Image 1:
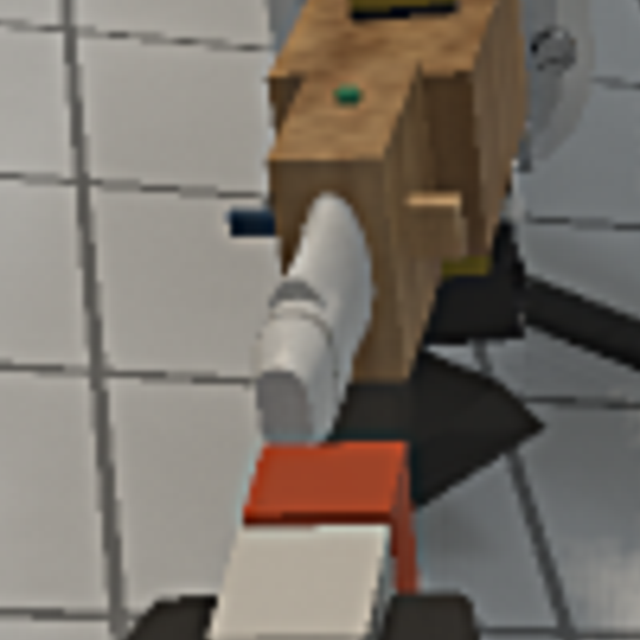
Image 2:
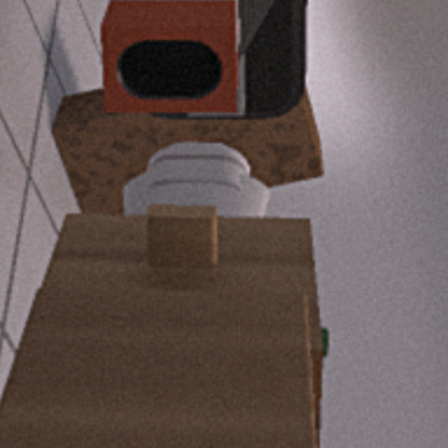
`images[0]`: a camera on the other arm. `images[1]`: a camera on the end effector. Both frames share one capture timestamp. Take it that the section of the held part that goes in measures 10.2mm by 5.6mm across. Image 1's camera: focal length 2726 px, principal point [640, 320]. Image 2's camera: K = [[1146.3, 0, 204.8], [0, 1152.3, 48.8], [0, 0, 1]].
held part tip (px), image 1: [283, 410]
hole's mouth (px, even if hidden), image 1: [343, 530]
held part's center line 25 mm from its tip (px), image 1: [346, 251]
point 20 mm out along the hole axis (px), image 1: [376, 385]
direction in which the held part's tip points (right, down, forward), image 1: [-0.09, 0.49, -0.87]
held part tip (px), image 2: [199, 160]
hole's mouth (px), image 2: [169, 70]
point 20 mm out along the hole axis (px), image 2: [155, 155]
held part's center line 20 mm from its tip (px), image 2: [188, 256]
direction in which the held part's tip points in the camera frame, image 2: [0.04, -0.31, 0.95]
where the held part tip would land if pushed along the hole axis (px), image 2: [203, 115]
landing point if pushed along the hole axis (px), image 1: [261, 489]
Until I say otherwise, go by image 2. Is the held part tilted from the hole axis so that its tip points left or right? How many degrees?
1° right
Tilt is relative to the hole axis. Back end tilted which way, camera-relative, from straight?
Toward the camera.
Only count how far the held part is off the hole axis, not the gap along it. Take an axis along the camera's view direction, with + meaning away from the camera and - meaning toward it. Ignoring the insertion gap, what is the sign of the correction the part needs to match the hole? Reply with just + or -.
-
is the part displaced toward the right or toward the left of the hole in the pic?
toward the right
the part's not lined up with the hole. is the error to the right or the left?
to the right
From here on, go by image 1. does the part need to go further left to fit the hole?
no
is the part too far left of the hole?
yes
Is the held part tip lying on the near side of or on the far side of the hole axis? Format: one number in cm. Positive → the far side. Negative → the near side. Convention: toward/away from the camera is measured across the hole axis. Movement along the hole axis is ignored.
-0.18
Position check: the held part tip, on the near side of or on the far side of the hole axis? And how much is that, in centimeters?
0.18 cm to the near side
